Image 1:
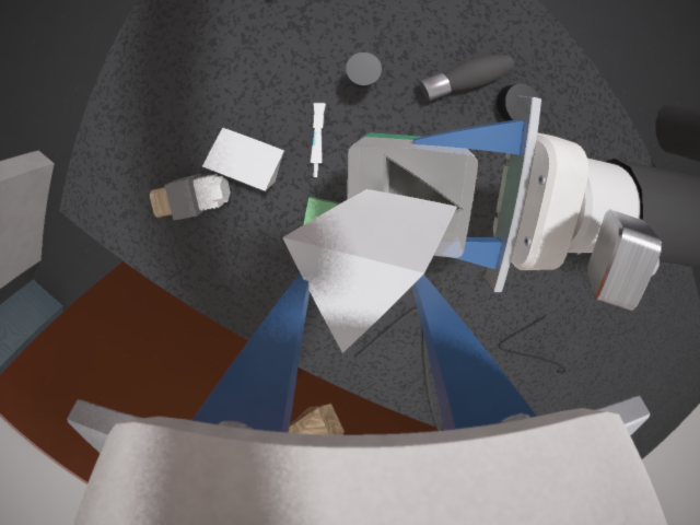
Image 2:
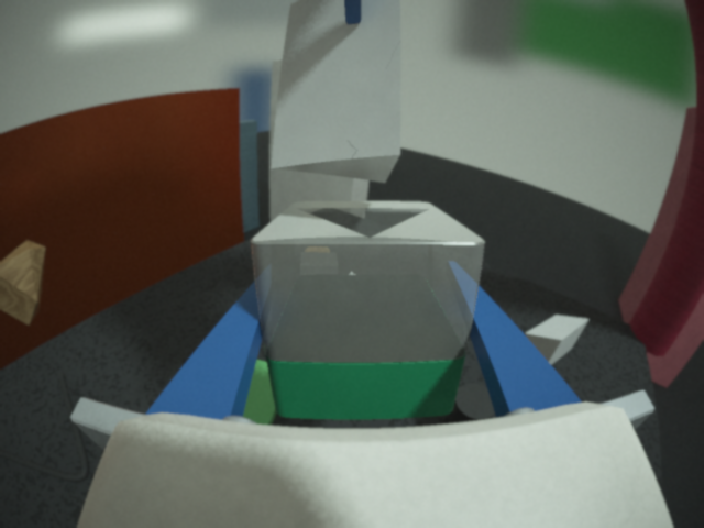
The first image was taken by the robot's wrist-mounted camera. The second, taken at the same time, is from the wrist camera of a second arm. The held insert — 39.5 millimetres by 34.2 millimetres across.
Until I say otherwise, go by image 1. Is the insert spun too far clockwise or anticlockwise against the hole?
anticlockwise
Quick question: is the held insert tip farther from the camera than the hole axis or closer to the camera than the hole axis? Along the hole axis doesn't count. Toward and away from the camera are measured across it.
Farther
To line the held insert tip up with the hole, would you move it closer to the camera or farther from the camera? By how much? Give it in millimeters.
4 mm closer
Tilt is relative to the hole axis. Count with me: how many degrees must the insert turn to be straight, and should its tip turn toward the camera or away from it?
3 degrees, toward the camera.
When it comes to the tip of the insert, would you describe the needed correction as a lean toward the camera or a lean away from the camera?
Toward
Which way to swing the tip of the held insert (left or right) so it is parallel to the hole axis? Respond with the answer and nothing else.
Left
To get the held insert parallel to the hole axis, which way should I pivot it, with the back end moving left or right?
Right
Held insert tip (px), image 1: (407, 222)
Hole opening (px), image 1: (409, 203)
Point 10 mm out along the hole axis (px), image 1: (408, 211)
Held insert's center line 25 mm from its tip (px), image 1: (388, 243)
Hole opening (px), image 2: (365, 215)
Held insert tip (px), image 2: (350, 169)
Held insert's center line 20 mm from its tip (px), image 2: (353, 104)
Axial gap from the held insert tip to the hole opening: 13 mm
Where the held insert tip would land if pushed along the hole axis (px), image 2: (350, 215)
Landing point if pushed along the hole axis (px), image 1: (408, 212)
